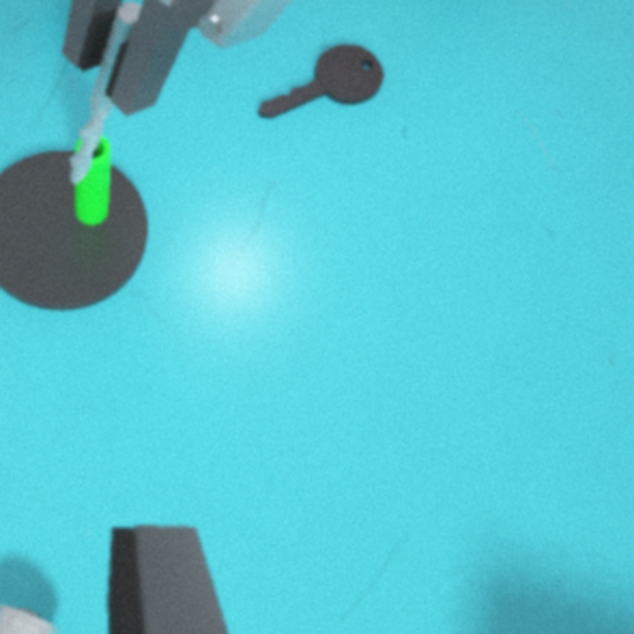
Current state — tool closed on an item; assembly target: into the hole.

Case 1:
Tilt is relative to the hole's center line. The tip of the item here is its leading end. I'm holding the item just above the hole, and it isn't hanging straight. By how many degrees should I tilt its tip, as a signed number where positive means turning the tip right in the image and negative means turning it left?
10°

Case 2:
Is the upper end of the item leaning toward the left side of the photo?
No

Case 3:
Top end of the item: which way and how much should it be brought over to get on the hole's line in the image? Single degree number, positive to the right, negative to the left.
-10°

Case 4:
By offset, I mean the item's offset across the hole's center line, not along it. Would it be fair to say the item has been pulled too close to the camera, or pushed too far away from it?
pulled

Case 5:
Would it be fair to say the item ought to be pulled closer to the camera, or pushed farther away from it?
pushed

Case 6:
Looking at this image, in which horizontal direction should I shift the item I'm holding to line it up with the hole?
To the right.

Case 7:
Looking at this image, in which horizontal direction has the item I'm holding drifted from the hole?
To the left.

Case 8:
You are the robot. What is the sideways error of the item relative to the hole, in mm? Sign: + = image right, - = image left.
-4.8 mm
